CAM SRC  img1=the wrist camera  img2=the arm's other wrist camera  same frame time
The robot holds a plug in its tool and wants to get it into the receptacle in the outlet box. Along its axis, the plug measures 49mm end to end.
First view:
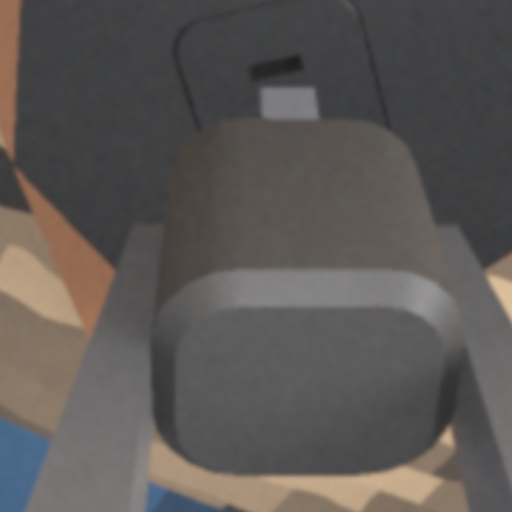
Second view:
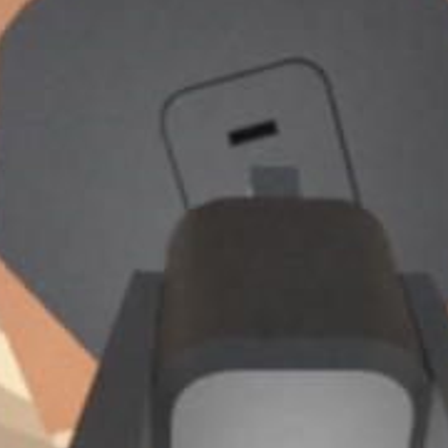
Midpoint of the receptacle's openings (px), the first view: (287, 109)
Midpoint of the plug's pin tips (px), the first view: (285, 138)
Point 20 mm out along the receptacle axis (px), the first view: (286, 192)
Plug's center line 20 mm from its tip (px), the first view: (293, 221)
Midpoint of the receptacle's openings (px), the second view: (264, 172)
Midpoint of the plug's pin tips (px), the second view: (271, 211)
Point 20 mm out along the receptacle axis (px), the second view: (276, 228)
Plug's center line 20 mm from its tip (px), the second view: (277, 288)
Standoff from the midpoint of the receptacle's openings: 10.6 mm
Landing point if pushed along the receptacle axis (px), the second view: (265, 183)
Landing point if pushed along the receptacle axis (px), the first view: (286, 97)

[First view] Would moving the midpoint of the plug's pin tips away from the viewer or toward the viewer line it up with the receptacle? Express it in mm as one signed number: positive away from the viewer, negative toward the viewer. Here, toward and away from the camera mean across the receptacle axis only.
1.8

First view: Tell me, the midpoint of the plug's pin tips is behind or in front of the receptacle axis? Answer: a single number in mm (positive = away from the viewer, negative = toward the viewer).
-1.8

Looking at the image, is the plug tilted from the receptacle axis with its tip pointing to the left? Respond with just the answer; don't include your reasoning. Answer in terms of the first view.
Yes

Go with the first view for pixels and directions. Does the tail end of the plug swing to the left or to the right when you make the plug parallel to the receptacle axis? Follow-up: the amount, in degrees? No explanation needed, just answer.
3 deg left

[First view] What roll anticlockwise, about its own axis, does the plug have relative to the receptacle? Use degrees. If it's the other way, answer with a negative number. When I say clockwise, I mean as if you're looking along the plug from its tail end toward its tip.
-16

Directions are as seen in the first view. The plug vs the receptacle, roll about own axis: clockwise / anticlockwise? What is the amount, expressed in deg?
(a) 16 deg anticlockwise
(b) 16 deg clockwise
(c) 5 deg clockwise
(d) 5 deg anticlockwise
b

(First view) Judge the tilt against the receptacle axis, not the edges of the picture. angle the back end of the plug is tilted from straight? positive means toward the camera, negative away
+4°

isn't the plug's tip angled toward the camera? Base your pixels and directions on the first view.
no

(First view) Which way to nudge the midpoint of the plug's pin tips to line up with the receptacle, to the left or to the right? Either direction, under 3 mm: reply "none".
none

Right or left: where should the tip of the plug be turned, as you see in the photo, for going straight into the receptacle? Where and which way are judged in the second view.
left

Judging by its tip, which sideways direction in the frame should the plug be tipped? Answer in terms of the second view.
Left
